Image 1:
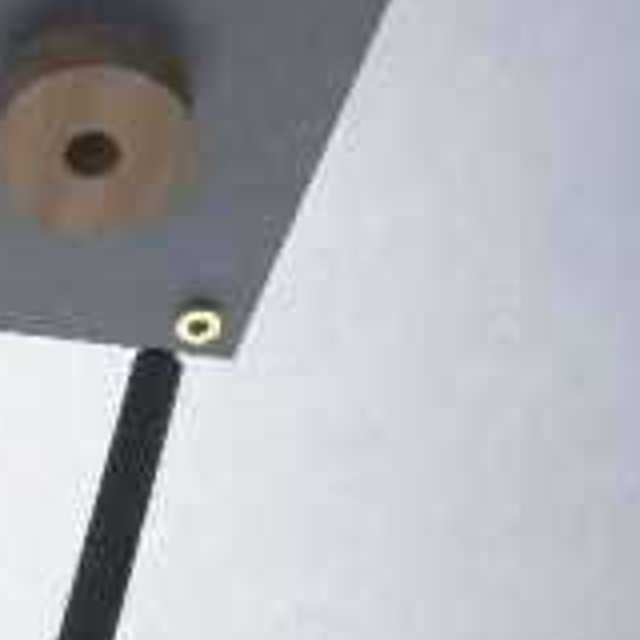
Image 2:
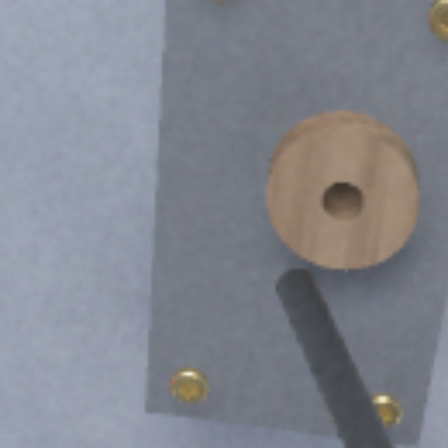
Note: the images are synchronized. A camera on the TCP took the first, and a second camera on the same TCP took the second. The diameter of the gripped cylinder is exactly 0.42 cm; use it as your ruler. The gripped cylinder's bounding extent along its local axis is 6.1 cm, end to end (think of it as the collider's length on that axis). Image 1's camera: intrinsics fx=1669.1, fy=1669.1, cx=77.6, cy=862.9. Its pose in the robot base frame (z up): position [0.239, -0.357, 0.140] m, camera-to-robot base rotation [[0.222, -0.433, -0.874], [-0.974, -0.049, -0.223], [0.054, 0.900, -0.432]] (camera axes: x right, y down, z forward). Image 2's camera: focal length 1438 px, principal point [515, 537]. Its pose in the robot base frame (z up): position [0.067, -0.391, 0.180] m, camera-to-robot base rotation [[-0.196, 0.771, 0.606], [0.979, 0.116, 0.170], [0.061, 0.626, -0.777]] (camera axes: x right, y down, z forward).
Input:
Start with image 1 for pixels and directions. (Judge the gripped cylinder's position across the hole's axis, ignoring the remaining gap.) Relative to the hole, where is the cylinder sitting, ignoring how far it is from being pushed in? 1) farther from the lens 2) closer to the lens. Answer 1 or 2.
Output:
1
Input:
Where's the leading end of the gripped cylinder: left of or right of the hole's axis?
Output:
right
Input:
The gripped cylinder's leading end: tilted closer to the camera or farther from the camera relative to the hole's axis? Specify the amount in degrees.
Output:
2.7° farther
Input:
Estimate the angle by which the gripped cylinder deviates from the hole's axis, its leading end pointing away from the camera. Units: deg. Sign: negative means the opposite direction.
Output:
2.7
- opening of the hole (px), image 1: [92, 155]
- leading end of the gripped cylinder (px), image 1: [159, 360]
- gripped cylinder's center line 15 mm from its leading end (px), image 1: [121, 506]
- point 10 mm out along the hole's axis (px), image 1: [99, 242]
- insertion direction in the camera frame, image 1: [-0.05, -0.90, 0.43]
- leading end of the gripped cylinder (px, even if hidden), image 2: [294, 284]
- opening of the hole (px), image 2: [343, 201]
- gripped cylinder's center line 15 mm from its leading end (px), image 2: [328, 358]
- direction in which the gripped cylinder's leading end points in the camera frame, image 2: [-0.33, -0.60, 0.73]
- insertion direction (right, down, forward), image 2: [-0.06, -0.63, 0.78]
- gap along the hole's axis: 2.2 cm
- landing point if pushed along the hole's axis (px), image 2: [305, 192]
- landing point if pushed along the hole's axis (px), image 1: [140, 166]
